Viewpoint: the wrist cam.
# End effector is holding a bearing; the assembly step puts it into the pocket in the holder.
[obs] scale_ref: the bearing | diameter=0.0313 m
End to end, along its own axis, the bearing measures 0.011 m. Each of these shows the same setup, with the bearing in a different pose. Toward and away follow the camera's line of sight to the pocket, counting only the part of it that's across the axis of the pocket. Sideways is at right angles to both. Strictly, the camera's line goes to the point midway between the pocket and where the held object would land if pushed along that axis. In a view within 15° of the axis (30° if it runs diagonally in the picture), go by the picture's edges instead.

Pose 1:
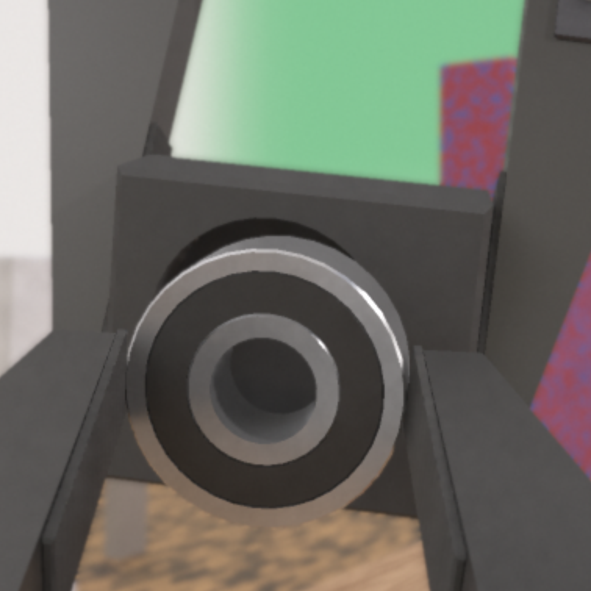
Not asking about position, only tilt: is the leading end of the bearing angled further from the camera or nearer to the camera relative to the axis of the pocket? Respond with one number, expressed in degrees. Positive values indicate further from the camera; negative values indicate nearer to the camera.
2

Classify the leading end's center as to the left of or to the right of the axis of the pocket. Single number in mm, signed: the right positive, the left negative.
3.4
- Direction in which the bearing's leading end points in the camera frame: [0.09, -0.08, 0.99]
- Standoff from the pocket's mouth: 11.8 mm

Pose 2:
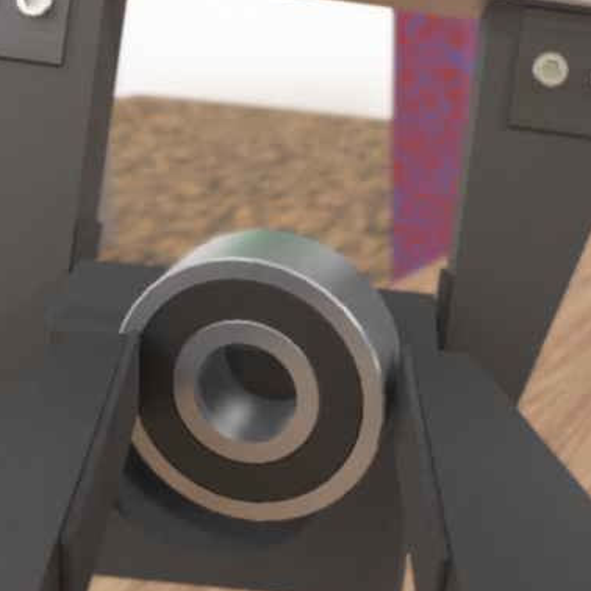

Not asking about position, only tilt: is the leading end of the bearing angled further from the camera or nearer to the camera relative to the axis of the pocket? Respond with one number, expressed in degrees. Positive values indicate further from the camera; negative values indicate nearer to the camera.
9

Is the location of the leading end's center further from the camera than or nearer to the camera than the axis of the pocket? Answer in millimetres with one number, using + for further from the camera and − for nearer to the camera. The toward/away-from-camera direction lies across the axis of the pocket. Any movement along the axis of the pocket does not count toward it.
-22.7

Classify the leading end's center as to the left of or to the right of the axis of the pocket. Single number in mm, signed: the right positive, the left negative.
4.3
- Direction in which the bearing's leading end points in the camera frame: [0.20, -0.24, 0.95]
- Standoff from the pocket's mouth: 4.1 mm

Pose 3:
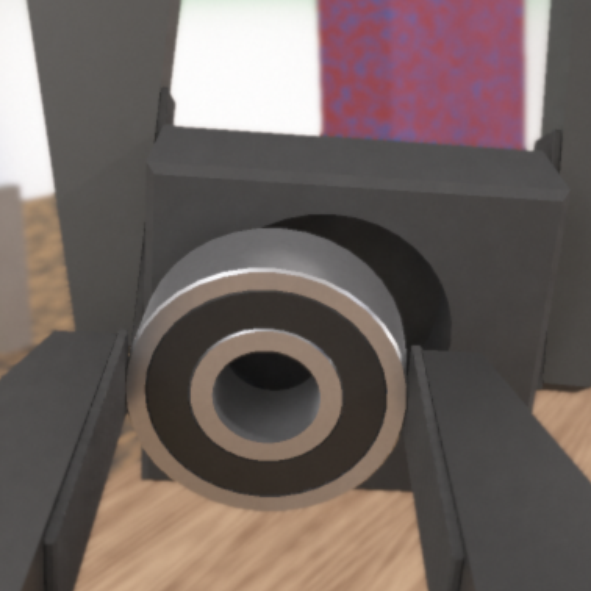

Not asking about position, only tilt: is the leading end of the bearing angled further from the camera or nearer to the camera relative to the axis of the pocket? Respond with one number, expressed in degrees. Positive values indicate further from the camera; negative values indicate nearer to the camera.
-1

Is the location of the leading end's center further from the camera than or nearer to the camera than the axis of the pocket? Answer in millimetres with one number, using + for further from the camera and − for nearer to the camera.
0.8

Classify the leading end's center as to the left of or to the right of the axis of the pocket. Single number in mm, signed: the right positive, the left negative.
-5.8
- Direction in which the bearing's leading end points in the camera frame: [0.00, -0.36, 0.93]
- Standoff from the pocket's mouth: 2.0 mm

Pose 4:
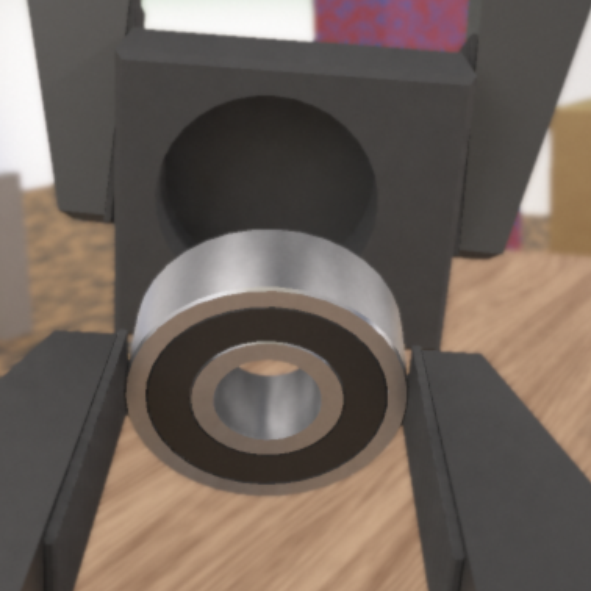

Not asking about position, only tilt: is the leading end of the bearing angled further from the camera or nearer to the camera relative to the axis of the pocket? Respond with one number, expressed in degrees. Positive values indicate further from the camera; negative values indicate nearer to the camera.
-12

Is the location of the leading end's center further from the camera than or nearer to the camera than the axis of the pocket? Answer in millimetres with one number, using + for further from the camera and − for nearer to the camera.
6.4

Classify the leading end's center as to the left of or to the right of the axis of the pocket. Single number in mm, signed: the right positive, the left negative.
1.9
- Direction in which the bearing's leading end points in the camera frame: [-0.05, -0.53, 0.85]
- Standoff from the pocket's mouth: 27.3 mm

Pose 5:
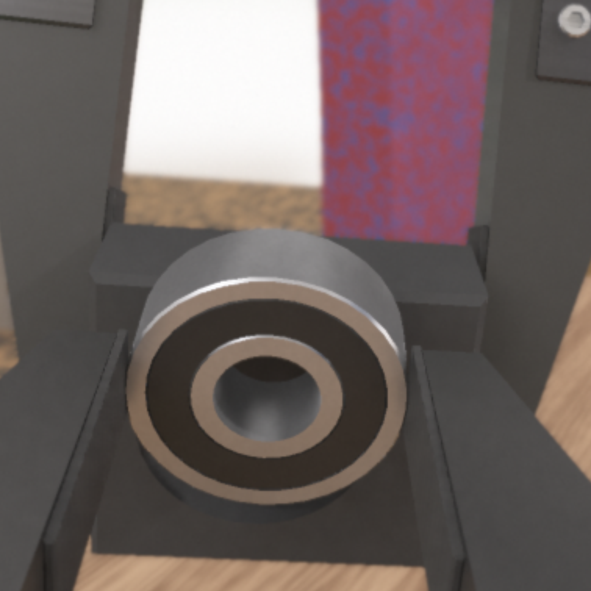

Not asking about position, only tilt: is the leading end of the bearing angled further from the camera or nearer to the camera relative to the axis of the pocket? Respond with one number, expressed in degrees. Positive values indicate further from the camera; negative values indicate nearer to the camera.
-5

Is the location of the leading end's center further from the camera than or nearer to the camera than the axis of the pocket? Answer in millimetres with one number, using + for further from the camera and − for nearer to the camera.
-15.6

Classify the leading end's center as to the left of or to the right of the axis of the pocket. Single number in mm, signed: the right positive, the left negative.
1.0
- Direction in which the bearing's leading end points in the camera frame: [-0.02, -0.45, 0.89]
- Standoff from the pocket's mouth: 5.3 mm

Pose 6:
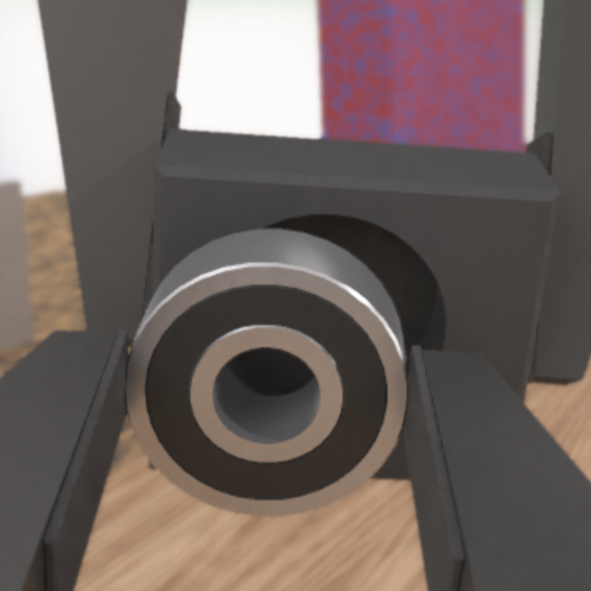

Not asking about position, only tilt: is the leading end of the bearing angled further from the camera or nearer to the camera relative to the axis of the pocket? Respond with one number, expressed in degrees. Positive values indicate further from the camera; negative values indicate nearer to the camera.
3

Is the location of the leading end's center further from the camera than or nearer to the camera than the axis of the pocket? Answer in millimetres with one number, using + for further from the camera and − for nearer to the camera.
-0.8

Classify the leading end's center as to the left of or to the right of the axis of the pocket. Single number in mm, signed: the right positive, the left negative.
-6.1
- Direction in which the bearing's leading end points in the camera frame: [-0.02, -0.30, 0.95]
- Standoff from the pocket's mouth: 7.1 mm

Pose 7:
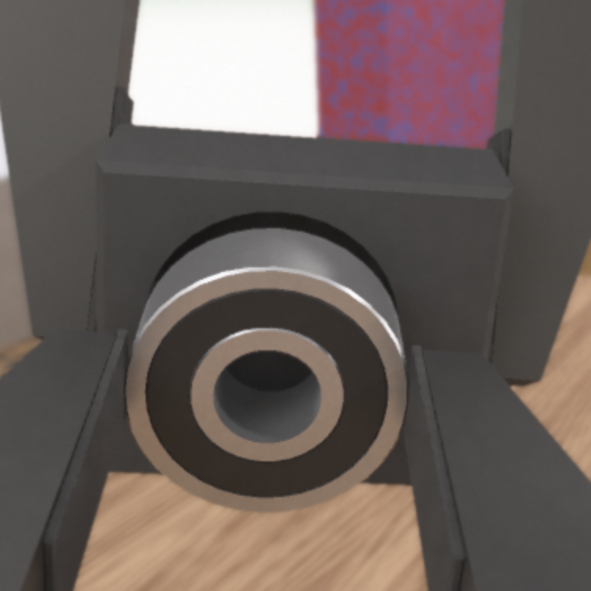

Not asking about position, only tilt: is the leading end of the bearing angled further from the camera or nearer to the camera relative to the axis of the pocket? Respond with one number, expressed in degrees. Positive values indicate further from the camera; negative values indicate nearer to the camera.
0

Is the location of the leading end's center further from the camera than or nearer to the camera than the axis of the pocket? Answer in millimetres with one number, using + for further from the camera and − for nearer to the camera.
0.0

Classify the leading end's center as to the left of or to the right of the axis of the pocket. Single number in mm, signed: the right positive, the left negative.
0.0
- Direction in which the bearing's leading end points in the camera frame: [-0.05, -0.35, 0.94]
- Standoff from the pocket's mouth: 4.8 mm

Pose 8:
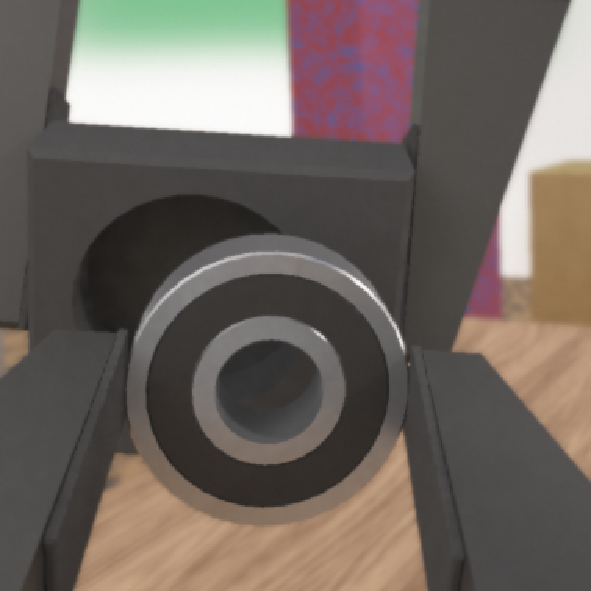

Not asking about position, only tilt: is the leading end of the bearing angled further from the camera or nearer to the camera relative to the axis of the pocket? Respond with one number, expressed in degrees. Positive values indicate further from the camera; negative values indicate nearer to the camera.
9

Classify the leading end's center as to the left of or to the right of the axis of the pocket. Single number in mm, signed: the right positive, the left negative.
10.0
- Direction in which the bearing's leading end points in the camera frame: [-0.12, -0.13, 0.98]
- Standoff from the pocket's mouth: 14.3 mm
